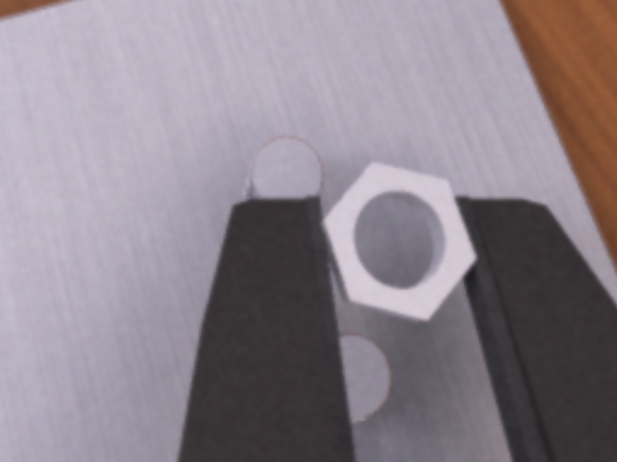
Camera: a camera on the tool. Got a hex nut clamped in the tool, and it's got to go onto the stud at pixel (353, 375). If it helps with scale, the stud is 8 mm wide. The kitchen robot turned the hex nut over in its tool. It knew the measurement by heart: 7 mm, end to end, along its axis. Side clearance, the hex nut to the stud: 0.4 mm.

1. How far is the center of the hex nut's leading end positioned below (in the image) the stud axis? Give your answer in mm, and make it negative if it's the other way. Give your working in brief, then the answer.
Leading end at (389, 244), stud at (353, 375)
Gap along the axis ≈ 3.6 mm
Pushed straight on, it lands at (383, 249)
Its miss has a component of 126.3 px toward the top of the picture
Scale that way ≈ 10.82 px/mm
Offset = 126.3 / 10.82 = 11.7 mm
So: -11.7

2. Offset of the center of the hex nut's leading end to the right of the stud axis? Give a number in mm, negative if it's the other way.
3.9

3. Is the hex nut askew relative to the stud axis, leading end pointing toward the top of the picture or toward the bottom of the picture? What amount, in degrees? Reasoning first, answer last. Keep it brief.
Leading end at (389, 244)
10 mm back along its center line: (404, 236)
If it were straight, that would be at (407, 229)
The difference has a component of 7.1 px toward the bottom of the picture
At about 11.33 px/mm, that's 7.1 / 11.33 = 0.6 mm
Its tail end leans asin(0.6 / 10) = 3° that way, so its leading end points toward the top of the picture
So: Up, 3°
